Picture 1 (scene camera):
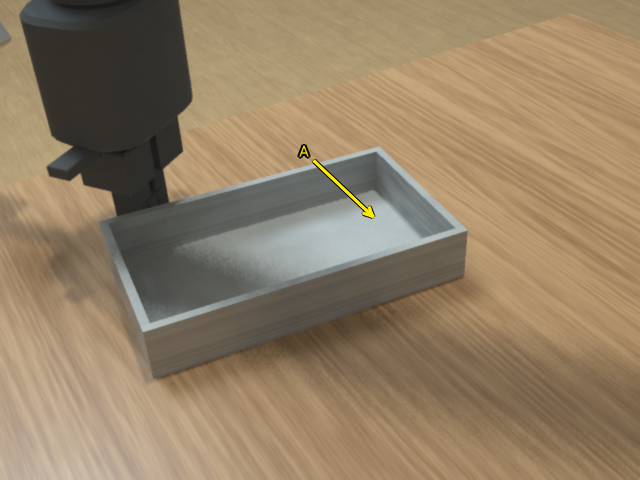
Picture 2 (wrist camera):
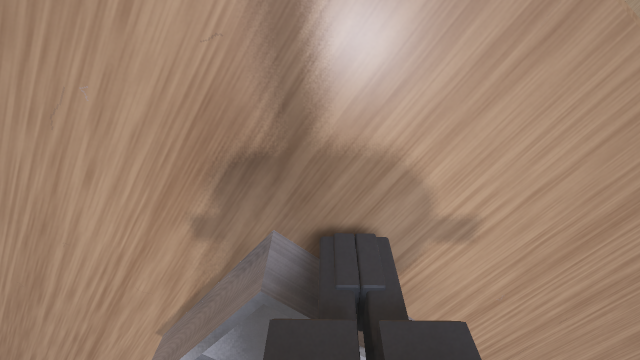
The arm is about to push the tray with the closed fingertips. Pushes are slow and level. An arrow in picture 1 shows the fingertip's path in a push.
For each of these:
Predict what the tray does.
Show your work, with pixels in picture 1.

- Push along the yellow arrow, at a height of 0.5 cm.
Center of mass: [281, 256]
Path: [314, 161] to [372, 216]
Looking along the push, its line passes 5.9 cm left of the center of mass.
Pushing on the left turns it clockwise.
Answer: It slides, and turns clockwise by about 20° (seen from above).
